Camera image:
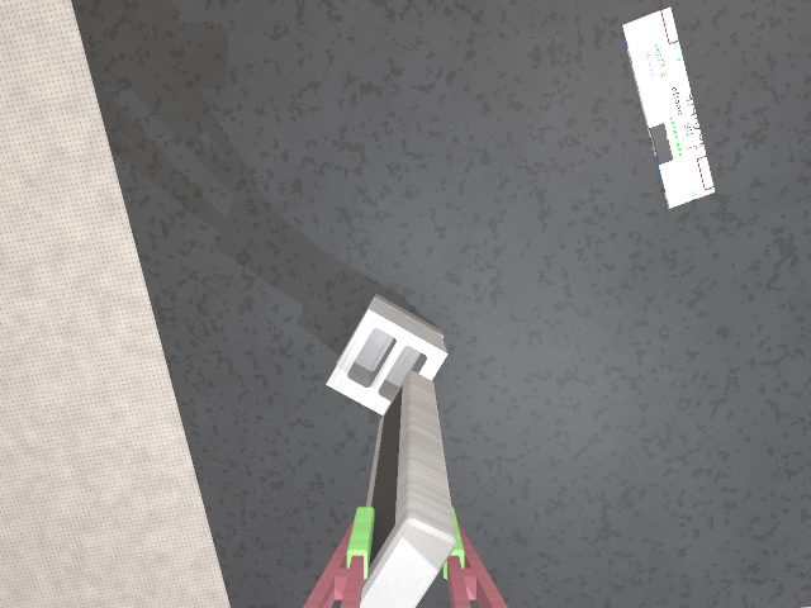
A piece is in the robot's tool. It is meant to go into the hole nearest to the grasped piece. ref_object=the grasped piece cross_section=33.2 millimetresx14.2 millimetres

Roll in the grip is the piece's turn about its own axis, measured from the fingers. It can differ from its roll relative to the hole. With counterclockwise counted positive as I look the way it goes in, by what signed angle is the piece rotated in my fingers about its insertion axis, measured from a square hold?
-28°
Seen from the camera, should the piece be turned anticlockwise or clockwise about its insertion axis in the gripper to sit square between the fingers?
Anticlockwise
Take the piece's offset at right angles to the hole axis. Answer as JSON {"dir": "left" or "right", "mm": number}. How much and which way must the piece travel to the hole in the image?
{"dir": "left", "mm": 2.5}
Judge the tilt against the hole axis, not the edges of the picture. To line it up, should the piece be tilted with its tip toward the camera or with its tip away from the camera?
Tilt it 3° with its tip away from the camera.
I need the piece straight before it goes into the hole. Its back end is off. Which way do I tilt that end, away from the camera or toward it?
Toward the camera.
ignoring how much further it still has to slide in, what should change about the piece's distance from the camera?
make it closer
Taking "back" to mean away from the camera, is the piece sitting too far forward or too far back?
too far back
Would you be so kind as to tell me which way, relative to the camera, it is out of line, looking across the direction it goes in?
Away from the camera
